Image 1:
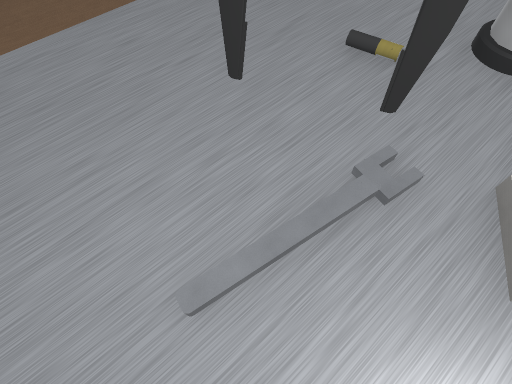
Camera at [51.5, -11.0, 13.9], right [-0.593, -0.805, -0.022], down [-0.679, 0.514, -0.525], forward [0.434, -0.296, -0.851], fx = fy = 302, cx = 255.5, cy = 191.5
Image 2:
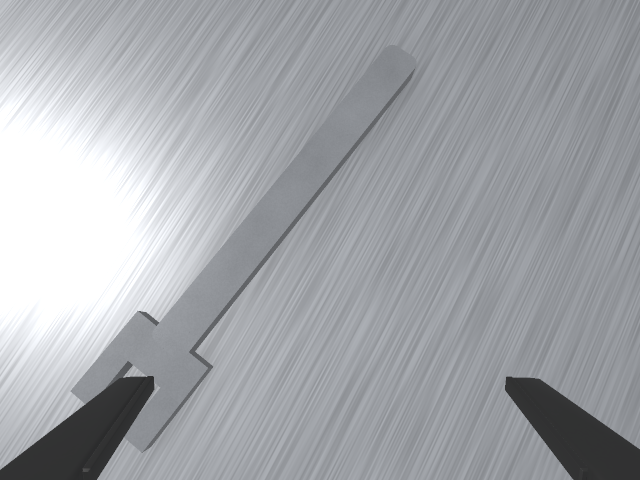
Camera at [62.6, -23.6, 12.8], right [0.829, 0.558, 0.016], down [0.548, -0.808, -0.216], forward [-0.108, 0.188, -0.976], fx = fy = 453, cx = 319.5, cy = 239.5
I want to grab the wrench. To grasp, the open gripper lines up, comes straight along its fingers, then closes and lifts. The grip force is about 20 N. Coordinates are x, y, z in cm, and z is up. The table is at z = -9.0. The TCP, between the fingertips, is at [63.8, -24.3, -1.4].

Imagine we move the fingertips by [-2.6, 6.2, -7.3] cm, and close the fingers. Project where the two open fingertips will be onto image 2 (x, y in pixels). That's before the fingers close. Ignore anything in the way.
[243, 228] and [457, 229]

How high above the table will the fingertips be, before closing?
0.4 cm

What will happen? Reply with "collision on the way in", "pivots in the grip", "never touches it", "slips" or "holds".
collision on the way in

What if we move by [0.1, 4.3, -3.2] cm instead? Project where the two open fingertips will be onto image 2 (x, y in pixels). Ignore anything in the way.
[256, 280] and [526, 281]

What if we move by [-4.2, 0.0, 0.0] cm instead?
[46, 302] and [386, 303]

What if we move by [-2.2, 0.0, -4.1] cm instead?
[144, 339] and [412, 340]

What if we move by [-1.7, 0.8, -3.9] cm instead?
[166, 330] and [435, 331]

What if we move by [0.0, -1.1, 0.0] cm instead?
[130, 415] and [486, 416]
